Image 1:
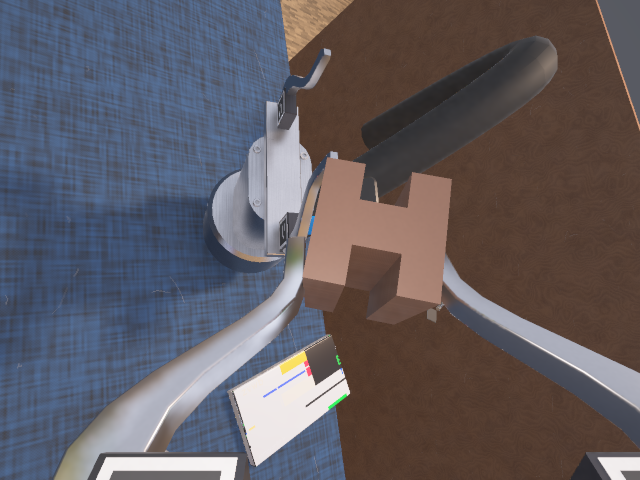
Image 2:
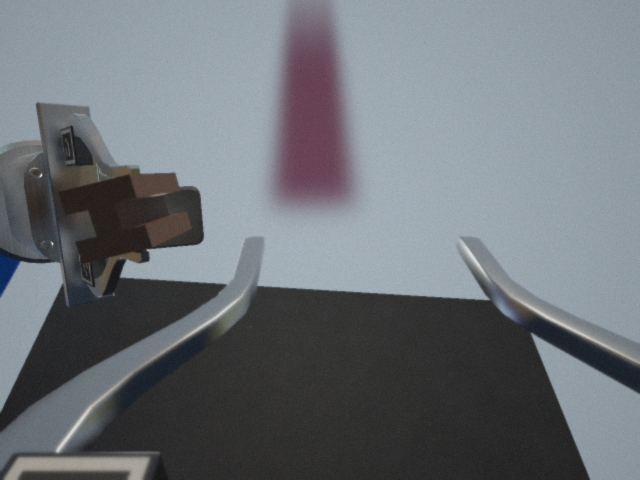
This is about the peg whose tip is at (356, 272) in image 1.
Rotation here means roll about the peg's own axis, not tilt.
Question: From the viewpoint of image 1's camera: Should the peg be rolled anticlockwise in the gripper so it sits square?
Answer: Yes

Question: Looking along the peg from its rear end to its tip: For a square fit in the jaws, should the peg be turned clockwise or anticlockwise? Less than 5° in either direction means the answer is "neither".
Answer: Anticlockwise

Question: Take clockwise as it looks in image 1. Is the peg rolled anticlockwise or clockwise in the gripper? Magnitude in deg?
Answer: Clockwise, 11°

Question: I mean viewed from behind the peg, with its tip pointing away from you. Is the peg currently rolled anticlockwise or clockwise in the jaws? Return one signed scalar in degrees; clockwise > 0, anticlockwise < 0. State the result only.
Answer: +11
